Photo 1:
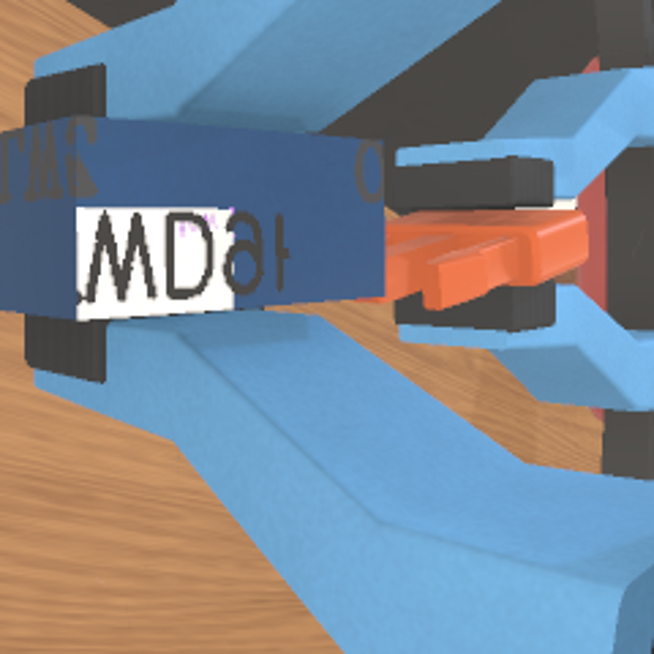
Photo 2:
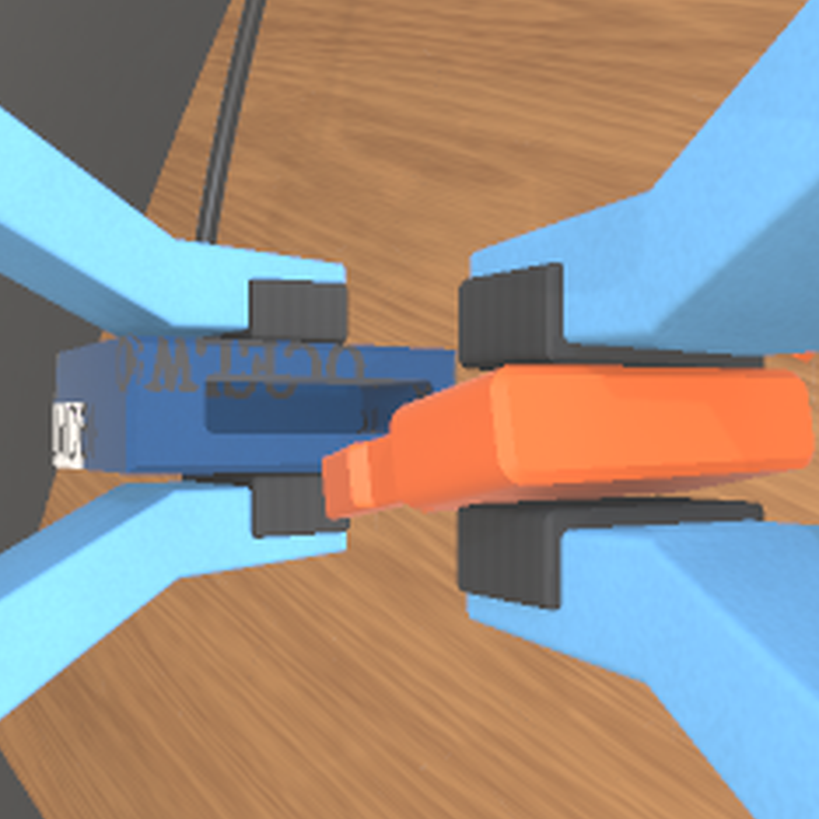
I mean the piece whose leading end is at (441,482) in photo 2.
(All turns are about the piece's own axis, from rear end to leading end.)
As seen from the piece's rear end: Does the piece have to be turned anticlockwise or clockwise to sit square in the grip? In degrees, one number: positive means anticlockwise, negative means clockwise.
-2

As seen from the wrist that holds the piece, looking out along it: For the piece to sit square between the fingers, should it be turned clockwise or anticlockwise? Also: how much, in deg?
Clockwise, 2°
